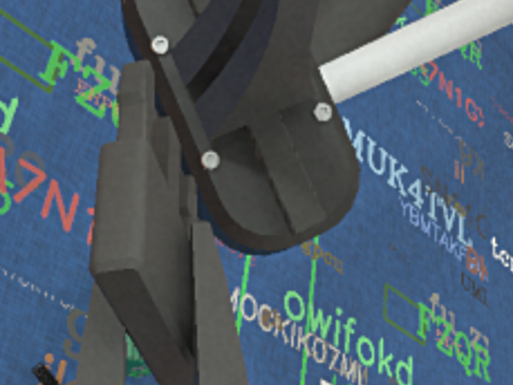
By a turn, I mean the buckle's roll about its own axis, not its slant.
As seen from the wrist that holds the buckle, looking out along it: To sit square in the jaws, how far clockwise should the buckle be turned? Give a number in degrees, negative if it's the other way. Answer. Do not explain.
17

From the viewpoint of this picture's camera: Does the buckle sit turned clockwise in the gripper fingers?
no

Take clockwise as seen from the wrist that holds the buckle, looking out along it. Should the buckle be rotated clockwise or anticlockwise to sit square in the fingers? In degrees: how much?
17° clockwise
